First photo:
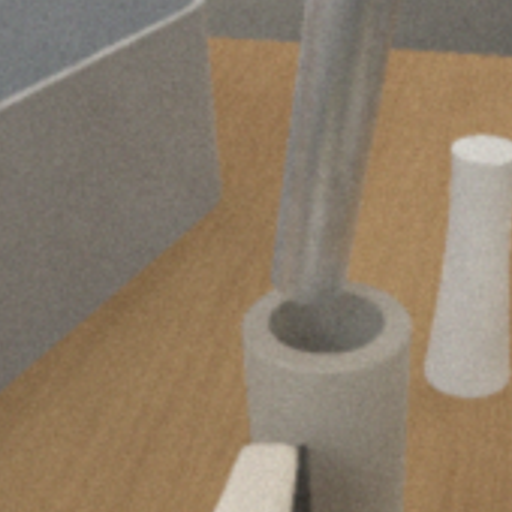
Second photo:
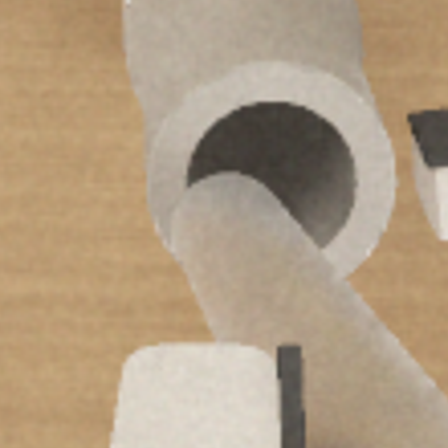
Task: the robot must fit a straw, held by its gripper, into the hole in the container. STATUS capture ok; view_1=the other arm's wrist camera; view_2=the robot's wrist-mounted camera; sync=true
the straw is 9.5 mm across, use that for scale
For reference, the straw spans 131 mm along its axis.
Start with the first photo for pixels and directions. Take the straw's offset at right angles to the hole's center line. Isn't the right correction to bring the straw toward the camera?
Yes

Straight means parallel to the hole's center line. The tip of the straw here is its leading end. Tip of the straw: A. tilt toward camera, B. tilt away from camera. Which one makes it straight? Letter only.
A

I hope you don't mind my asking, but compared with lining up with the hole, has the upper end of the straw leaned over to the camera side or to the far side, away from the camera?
Camera side

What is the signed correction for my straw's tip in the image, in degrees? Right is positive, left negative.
9.1°

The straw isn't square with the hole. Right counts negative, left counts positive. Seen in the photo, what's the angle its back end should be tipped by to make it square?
9.1°

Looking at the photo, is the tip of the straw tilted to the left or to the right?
To the left.

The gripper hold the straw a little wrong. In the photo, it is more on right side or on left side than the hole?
Left side

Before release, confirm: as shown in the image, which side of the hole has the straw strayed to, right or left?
Left

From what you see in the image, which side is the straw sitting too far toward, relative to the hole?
The left
